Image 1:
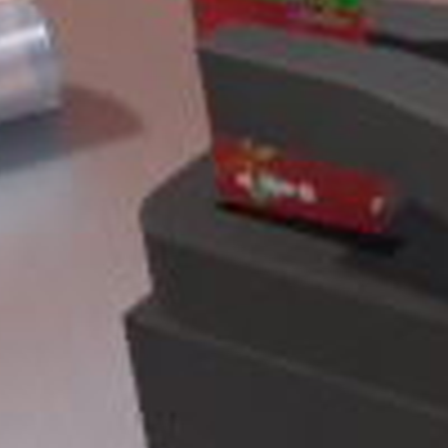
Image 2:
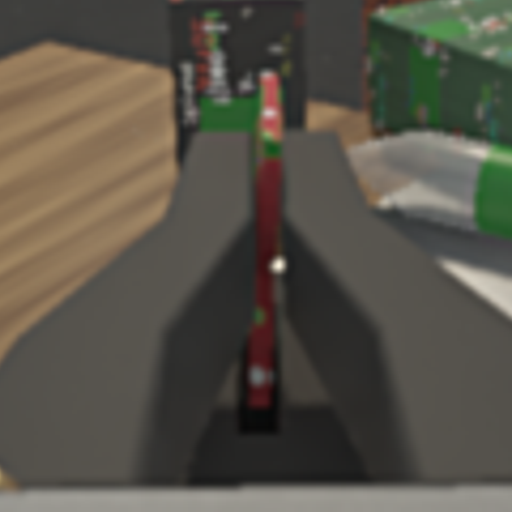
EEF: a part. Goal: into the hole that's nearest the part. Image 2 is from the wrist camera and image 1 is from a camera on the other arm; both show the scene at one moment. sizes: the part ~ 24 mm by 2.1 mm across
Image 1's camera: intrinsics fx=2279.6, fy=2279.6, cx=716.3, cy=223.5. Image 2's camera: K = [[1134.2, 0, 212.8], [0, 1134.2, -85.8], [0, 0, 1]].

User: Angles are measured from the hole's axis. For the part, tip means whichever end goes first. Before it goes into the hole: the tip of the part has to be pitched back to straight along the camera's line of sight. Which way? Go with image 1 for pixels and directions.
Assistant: Away from the lens
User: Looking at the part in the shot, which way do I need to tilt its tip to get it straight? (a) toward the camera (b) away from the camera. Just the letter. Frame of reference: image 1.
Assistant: b
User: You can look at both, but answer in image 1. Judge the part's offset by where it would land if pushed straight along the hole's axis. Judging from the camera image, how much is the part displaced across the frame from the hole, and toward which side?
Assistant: 1 mm toward the left
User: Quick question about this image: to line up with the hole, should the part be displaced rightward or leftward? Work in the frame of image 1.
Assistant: It should be displaced rightward.
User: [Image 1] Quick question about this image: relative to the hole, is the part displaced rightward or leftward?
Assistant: It's displaced leftward.
